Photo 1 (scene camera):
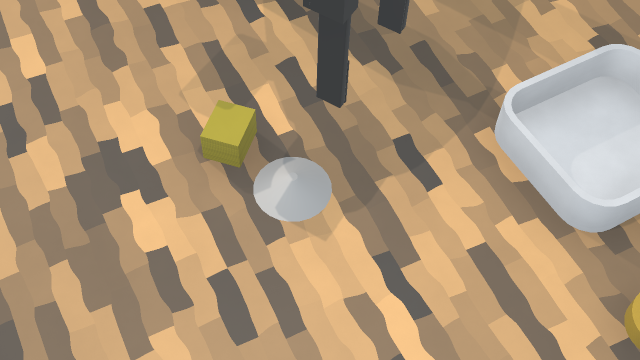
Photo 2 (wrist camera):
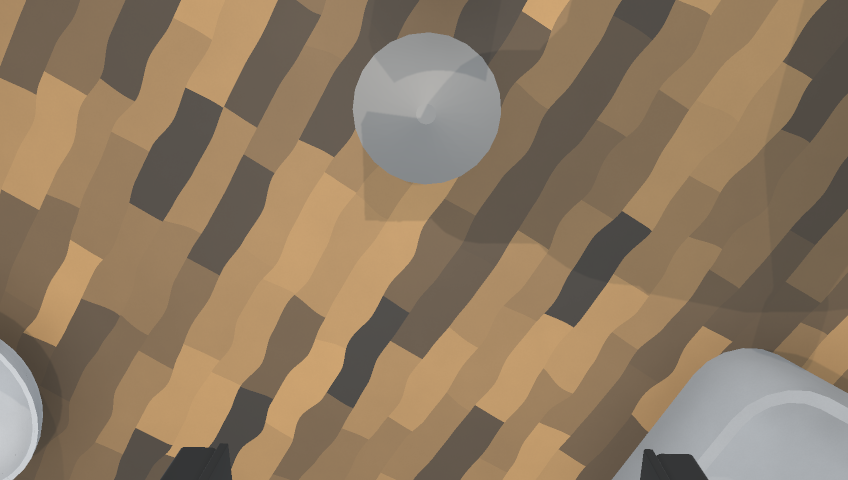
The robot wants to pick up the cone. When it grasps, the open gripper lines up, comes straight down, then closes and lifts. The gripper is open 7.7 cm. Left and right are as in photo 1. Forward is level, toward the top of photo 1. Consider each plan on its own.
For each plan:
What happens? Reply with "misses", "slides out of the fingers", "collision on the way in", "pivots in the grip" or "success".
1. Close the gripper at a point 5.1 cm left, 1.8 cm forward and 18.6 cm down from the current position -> slides out of the fingers
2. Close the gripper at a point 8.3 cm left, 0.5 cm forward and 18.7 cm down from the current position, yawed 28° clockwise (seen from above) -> collision on the way in
